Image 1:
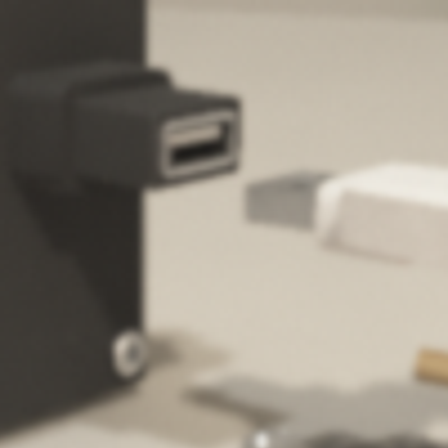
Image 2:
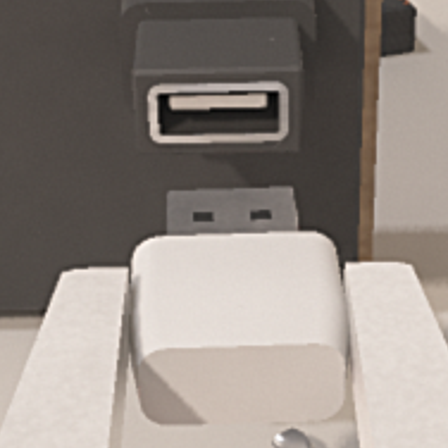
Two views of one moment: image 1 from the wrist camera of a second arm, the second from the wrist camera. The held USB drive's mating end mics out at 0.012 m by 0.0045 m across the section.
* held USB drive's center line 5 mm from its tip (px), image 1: (307, 200)
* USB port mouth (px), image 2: (218, 113)
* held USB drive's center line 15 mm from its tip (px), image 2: (235, 289)
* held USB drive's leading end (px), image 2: (230, 208)
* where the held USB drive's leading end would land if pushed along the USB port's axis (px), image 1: (204, 183)
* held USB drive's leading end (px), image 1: (273, 195)
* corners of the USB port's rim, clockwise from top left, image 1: (167, 130), (231, 117), (230, 156), (166, 170)
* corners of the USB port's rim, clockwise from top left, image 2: (156, 92), (279, 89), (280, 133), (158, 136)

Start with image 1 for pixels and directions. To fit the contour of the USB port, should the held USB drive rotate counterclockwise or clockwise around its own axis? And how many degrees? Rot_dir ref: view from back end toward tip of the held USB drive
0°

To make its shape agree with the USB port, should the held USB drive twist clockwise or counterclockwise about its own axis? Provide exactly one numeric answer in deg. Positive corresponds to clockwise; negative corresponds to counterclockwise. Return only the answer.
0

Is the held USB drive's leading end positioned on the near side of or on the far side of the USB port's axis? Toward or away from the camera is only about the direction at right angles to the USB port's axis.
far side

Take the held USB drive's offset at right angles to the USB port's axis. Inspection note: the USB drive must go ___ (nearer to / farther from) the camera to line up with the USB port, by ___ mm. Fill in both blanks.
Nearer to, 2.2 mm
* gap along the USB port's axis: 10.7 mm

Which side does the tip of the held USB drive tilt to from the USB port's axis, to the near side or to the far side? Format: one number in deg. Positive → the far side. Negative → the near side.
-1
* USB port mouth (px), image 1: (199, 143)
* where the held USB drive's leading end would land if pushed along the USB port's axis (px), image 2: (229, 156)

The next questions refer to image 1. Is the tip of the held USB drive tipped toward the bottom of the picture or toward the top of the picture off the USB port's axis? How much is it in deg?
2° down
